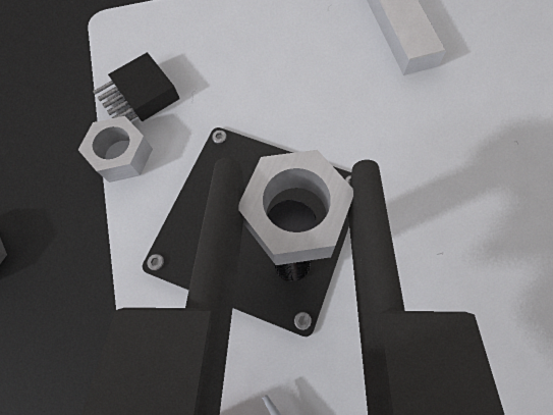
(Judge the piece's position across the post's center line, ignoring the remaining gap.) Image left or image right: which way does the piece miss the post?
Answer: Image right

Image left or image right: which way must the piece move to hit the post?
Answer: Image left
